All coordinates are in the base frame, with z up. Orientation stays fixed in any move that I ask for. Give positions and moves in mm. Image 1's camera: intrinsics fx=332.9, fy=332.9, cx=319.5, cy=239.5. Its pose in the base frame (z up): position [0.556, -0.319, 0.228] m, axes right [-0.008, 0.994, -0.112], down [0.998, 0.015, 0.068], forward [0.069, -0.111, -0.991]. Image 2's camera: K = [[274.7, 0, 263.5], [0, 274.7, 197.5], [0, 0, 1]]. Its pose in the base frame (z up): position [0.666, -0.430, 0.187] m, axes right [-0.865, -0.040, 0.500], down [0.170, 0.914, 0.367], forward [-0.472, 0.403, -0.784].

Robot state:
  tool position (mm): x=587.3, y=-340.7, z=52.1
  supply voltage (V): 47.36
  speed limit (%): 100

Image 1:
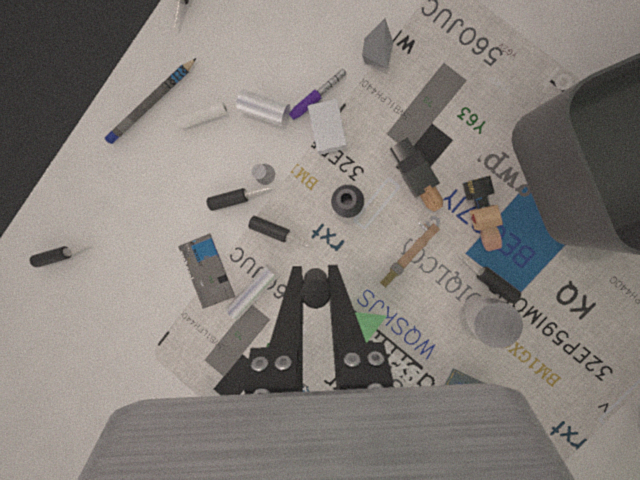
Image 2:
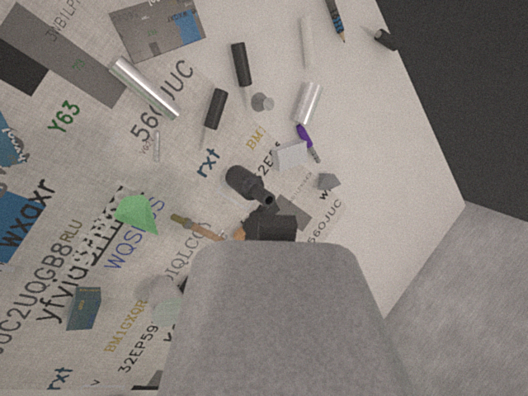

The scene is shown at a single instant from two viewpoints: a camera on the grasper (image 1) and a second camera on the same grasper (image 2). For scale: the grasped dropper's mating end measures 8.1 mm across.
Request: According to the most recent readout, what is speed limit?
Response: 100%

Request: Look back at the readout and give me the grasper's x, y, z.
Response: x=587.3, y=-340.7, z=52.1
